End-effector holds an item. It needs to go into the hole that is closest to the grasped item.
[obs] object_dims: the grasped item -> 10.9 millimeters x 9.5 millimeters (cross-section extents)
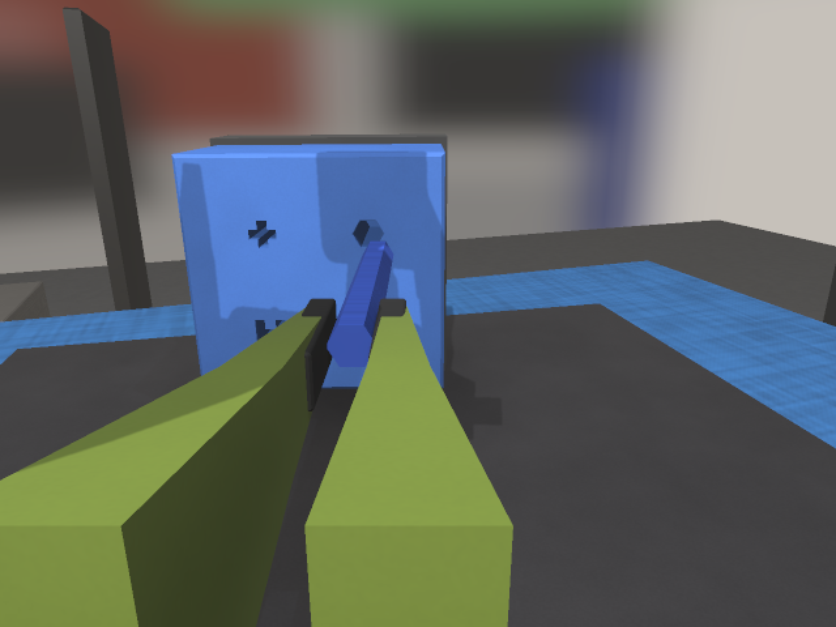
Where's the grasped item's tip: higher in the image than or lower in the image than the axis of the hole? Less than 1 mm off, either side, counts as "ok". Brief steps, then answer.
Tip at (378, 254), hole at (368, 234)
Gap along the axis ≈ 7.7 mm
Pushed straight in, it lands at (379, 249)
Its miss has a component of 15.3 px toward the bottom of the picture
Scale that way ≈ 2.71 px/mm
Offset = 15.3 / 2.71 = 5.6 mm
=> lower
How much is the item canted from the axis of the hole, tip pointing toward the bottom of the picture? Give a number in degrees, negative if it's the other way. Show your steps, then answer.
Tip at (378, 254)
50 mm back along its center line: (367, 293)
If it were straight, that would be at (366, 296)
The difference has a component of 3.1 px toward the top of the picture
At about 3.47 px/mm, that's 3.1 / 3.47 = 0.9 mm
Its rear end leans asin(0.9 / 50) = 1° that way, so its tip points toward the bottom of the picture
=> 1
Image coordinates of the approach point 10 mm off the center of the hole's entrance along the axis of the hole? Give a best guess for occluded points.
(366, 239)
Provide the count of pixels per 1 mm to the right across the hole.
2.8
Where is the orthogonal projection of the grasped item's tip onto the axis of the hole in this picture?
(366, 238)
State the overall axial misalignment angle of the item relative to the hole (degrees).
1
